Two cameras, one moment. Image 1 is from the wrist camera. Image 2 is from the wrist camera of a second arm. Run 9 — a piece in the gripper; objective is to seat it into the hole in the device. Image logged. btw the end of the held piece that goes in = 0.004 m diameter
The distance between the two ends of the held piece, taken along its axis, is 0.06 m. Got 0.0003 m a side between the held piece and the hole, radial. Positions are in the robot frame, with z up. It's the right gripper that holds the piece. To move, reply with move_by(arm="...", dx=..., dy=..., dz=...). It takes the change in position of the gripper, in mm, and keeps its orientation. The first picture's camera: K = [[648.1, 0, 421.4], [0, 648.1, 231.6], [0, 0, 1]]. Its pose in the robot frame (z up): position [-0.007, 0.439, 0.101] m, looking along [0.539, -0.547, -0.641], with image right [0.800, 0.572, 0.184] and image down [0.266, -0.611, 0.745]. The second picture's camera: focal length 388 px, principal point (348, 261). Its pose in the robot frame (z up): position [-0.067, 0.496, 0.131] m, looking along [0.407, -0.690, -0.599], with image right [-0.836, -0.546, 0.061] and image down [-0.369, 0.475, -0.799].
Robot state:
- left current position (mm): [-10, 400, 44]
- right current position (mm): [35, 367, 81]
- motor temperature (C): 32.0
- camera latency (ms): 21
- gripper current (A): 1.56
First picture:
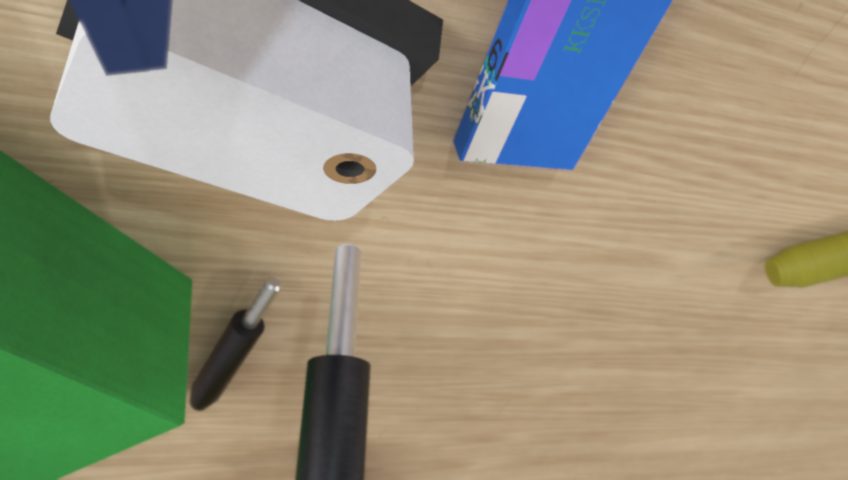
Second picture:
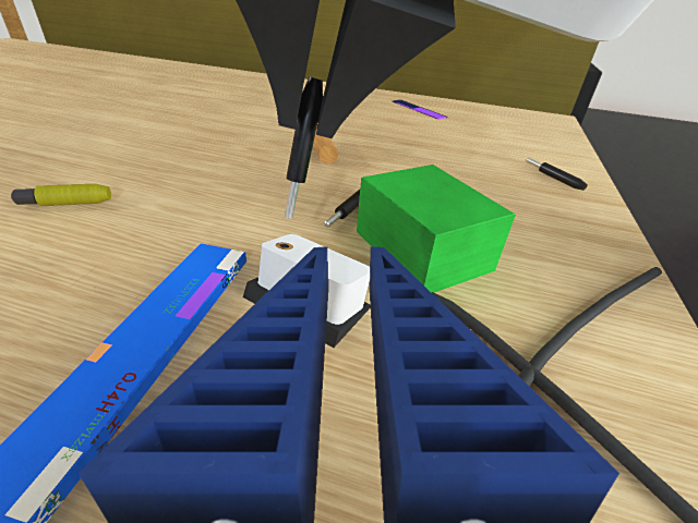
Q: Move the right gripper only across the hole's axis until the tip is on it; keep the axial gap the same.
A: move_by(arm="right", dx=0, dy=0, dz=0)
